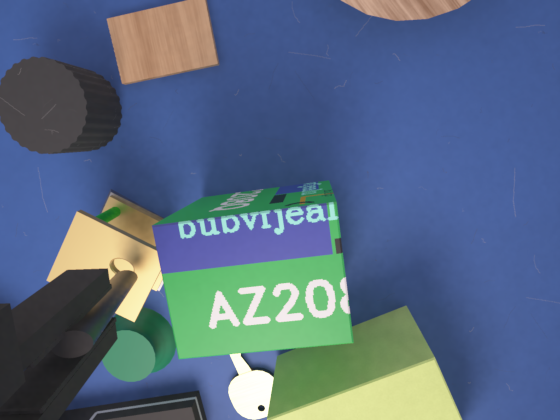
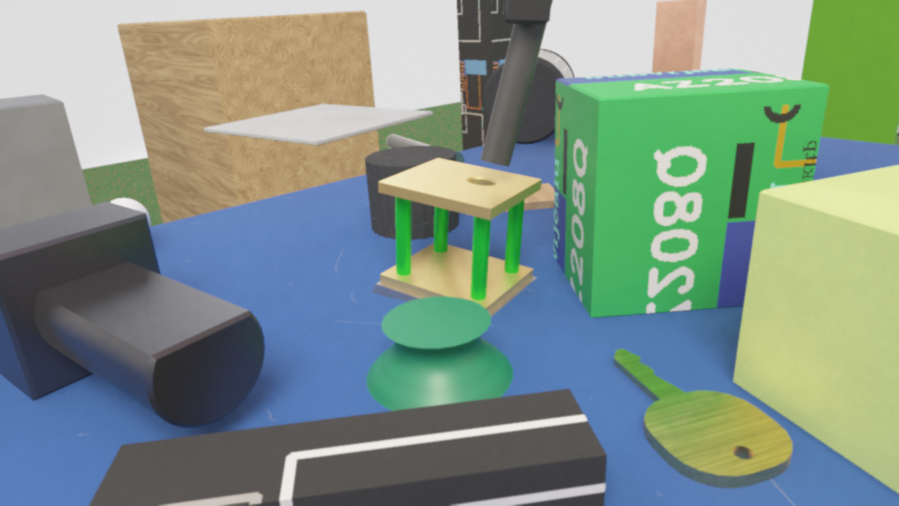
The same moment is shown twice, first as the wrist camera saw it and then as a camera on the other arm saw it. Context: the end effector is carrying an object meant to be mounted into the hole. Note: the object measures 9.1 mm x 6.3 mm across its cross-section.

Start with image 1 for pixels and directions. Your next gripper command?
Swing the object's rear end 11° left and 9° toward the bottom of the picture, pivoting on its tip. Turn it 30° clockwise, as seen from its rear end. Shift the object 3.7 mm left and 1.7 mm toward the top of the picture. Then push it straight in.
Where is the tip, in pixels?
x=125, y=278
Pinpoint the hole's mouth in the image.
x=122, y=267
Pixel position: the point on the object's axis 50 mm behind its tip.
x=93, y=317
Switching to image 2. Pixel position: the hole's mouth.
x=481, y=181
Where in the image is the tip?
x=495, y=162
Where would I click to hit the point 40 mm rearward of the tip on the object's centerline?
x=529, y=26
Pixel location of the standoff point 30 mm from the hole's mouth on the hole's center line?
x=486, y=82
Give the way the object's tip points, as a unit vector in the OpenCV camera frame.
[-0.23, 0.94, 0.27]
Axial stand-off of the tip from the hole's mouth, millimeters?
6.6 mm
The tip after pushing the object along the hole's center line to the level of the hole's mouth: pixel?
x=493, y=183
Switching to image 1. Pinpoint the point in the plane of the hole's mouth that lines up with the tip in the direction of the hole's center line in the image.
x=131, y=271
